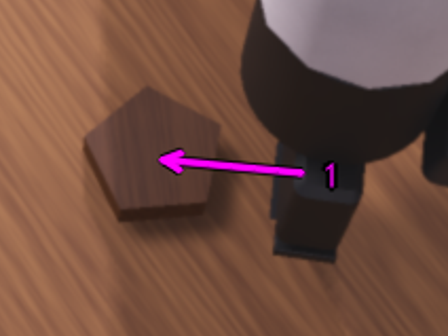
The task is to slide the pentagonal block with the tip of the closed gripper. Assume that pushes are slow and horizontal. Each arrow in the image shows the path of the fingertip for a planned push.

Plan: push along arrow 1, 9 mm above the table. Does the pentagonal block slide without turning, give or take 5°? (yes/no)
yes
